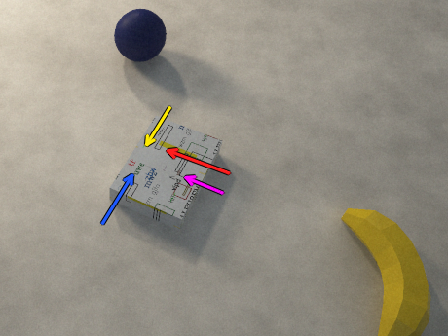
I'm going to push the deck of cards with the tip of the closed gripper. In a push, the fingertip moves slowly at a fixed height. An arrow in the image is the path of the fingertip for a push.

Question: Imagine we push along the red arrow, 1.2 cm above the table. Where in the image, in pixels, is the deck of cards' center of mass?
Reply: (166, 169)

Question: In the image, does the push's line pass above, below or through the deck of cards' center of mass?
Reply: Above it

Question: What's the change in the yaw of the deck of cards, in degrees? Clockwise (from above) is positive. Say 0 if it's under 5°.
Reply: -38
